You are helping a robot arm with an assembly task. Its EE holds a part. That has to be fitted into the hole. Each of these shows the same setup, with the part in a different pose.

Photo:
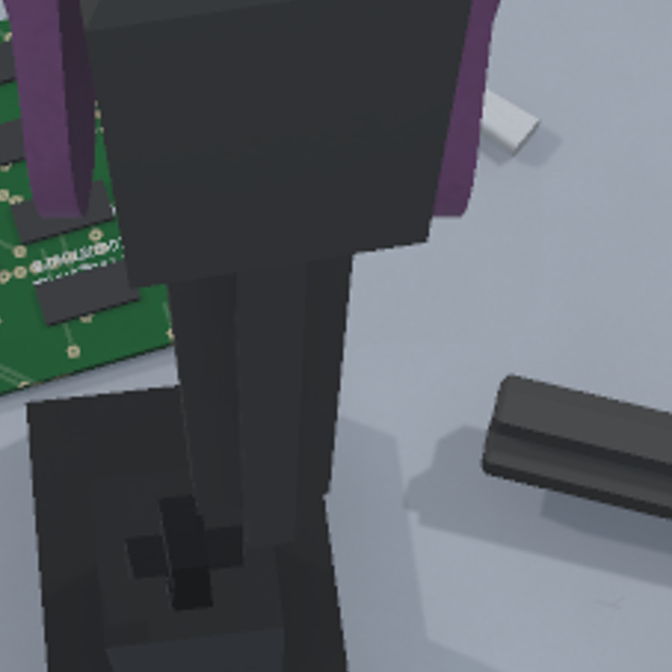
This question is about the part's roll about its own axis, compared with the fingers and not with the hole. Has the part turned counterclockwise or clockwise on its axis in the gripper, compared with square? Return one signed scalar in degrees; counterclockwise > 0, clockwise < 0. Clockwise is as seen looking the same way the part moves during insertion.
10
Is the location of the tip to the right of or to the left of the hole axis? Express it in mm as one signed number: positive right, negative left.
8.7
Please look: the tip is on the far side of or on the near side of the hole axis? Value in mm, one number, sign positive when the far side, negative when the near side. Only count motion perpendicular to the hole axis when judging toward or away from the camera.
-1.0
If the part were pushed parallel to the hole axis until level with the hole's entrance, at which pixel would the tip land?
(260,554)
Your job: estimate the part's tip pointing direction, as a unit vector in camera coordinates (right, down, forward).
[0.01, 0.33, 0.95]

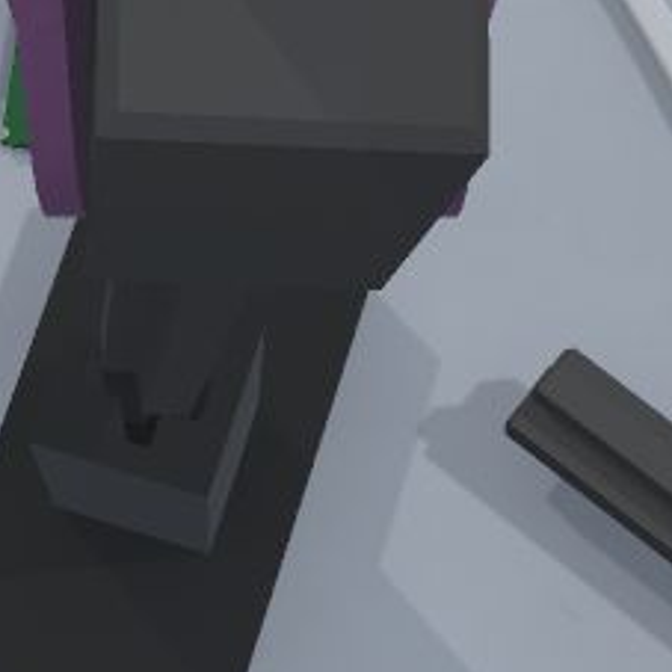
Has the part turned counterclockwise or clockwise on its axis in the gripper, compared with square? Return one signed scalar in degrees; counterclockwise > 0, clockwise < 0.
0
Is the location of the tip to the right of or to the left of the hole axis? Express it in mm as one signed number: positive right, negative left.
2.4
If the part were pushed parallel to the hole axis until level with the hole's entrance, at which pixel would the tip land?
(169,382)
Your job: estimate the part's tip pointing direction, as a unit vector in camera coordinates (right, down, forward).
[-0.11, 0.12, 0.99]
